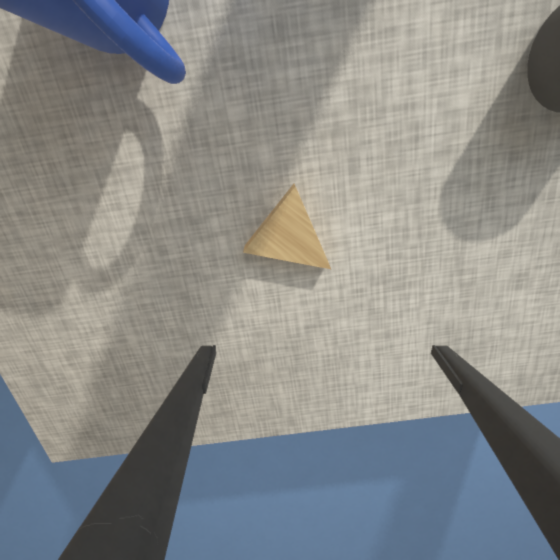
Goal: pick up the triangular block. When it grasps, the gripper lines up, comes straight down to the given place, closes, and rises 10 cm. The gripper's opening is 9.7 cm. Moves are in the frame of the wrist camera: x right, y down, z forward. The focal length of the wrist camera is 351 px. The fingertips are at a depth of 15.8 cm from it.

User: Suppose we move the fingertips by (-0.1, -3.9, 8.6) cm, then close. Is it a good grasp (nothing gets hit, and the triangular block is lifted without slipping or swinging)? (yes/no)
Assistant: no

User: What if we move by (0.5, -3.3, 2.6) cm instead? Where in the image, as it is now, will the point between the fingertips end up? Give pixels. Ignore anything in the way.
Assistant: (327, 276)

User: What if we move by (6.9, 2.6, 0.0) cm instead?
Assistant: (478, 407)

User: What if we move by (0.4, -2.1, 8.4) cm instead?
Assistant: (314, 294)

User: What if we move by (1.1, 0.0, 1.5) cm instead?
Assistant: (342, 343)
